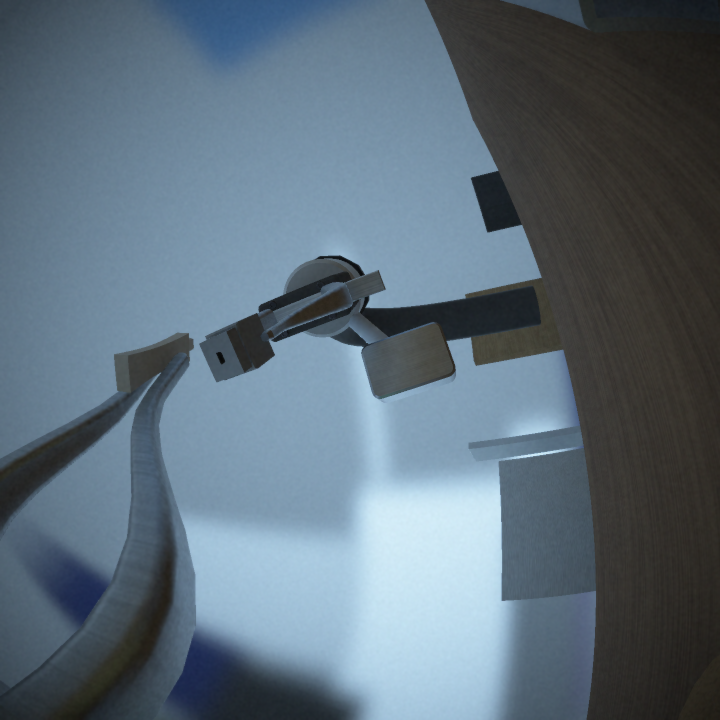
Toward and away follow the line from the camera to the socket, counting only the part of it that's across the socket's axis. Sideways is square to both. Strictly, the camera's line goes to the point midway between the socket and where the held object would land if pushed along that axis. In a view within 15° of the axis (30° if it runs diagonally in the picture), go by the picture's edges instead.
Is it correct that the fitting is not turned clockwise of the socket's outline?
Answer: No
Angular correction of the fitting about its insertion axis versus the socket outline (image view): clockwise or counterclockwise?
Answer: counterclockwise
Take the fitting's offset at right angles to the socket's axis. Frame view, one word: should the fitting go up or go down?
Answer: down
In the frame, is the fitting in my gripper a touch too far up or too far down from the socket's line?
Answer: up
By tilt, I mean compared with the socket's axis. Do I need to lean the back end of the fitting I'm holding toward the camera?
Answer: No.
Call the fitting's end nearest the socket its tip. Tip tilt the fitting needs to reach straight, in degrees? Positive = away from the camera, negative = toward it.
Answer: -11°
